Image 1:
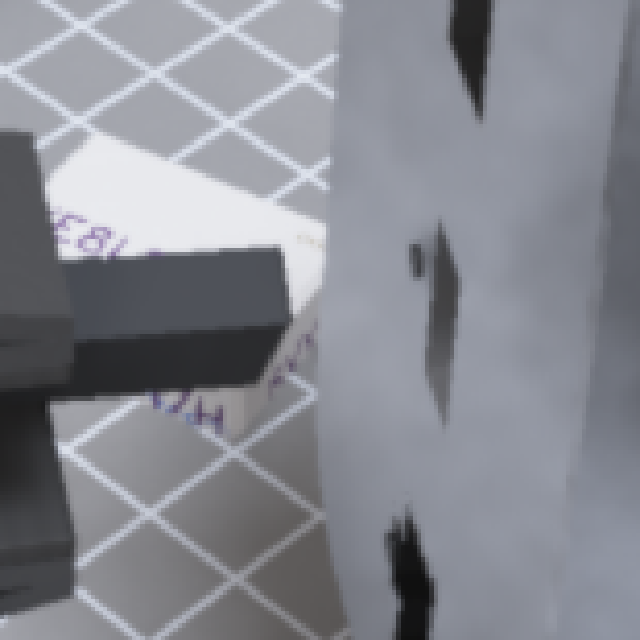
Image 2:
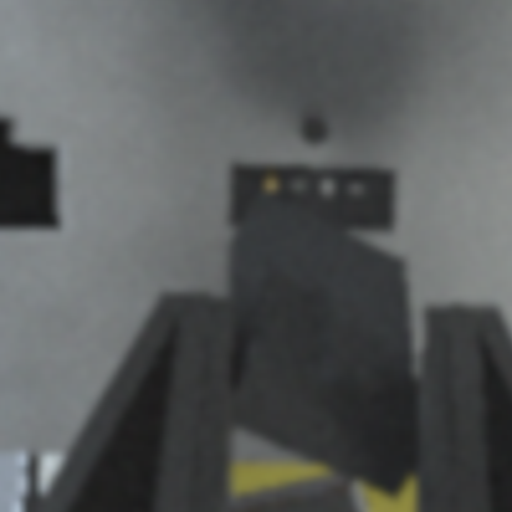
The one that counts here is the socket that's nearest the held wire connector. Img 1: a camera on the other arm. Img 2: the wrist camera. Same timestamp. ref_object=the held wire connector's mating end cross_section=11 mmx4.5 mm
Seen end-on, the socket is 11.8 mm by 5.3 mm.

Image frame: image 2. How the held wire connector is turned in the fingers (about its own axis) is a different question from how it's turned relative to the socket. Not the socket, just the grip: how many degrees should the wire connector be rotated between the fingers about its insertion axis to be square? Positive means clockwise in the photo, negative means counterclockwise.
-28°

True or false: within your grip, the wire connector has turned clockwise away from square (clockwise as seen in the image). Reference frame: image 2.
True

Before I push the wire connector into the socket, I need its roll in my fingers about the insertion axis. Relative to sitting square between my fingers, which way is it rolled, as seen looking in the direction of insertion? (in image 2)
Clockwise

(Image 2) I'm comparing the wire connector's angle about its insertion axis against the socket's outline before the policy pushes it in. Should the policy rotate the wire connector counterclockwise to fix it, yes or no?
Yes.

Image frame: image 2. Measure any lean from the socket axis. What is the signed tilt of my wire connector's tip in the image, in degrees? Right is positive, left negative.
-3°

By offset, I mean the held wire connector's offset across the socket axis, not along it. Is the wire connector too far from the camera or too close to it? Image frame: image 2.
Too close to the camera, by 1.8 mm.

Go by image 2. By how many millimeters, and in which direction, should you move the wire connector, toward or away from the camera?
1.8 mm away from the camera
